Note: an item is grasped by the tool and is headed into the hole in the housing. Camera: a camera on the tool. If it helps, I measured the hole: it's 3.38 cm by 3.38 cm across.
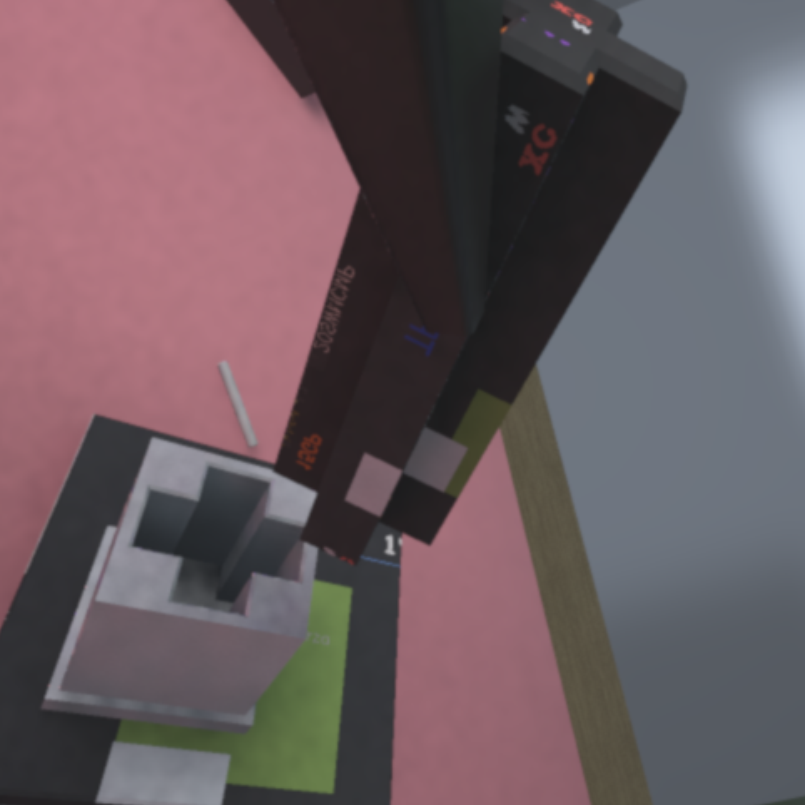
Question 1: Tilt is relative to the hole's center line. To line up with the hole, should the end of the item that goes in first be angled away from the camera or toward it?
toward

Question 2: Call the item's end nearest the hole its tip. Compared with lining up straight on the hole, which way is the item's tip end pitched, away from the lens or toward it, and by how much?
Away from the lens, 2°

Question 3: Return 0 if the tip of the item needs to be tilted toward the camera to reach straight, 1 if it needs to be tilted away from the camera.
0

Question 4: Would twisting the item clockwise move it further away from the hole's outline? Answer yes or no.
Yes

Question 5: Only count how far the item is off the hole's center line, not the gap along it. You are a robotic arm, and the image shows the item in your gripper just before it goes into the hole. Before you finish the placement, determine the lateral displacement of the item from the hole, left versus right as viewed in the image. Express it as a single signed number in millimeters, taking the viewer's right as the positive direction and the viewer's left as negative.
+17.6 mm

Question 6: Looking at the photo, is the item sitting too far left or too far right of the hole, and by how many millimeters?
Too far right, 17.6 mm

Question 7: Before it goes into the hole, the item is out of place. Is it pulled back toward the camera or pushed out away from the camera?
Pulled back

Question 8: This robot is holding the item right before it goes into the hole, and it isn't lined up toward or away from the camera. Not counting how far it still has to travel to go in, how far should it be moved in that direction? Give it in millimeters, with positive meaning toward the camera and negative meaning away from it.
-8.1 mm

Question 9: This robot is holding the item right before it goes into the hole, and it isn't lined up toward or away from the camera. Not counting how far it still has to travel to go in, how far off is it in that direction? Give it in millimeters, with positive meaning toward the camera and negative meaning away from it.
+8.1 mm

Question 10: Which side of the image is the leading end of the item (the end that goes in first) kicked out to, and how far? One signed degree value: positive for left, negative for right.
-8°

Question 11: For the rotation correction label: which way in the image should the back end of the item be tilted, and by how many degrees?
Right, 8°

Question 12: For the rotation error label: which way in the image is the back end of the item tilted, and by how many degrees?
Left, 8°
